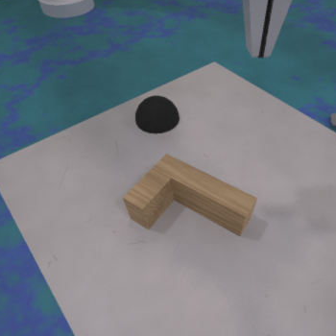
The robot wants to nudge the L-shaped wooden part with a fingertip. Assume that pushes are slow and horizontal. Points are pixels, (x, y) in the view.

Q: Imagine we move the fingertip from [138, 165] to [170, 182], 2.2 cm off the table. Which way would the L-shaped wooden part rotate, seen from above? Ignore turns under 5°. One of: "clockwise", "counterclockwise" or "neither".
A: neither
